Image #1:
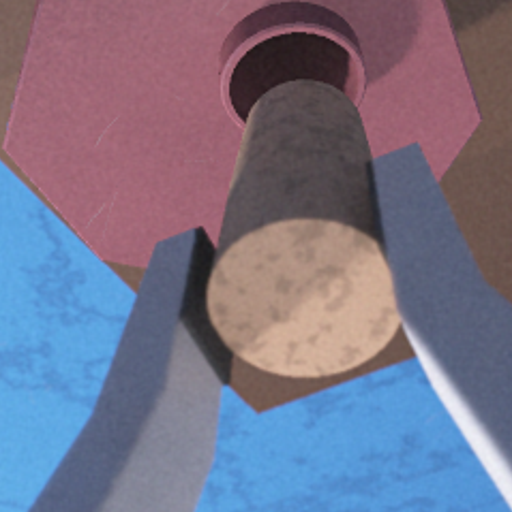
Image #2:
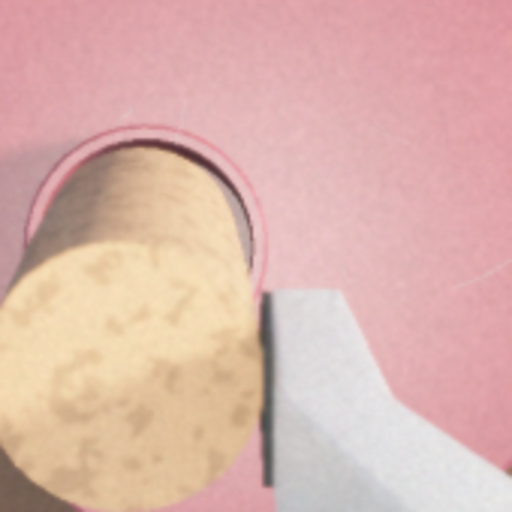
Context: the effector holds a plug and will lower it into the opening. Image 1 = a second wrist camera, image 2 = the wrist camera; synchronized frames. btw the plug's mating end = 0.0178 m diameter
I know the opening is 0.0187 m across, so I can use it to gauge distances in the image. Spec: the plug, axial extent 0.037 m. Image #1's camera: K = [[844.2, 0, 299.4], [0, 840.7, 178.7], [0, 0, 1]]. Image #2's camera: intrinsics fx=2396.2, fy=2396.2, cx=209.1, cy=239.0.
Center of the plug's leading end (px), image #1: (304, 134)
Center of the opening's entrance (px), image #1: (294, 87)
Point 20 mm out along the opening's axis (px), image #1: (311, 182)
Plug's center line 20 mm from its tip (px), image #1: (305, 212)
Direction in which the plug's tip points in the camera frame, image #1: [0.00, -0.49, 0.87]
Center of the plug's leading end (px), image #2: (139, 242)
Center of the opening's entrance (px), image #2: (145, 246)
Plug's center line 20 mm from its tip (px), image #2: (131, 310)
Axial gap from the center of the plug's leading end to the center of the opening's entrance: 10.3 mm
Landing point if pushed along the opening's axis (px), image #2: (144, 243)
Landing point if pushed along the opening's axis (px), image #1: (296, 88)
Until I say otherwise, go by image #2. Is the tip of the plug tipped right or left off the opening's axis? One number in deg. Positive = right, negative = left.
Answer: 0
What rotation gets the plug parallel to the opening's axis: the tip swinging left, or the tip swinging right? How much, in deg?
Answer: 0 degrees
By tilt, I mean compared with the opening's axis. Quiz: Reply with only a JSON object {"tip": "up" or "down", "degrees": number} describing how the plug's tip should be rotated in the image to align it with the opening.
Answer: {"tip": "down", "degrees": 15}
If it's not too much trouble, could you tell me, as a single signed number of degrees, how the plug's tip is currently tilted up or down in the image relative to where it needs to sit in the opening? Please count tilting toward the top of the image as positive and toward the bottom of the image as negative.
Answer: +15°
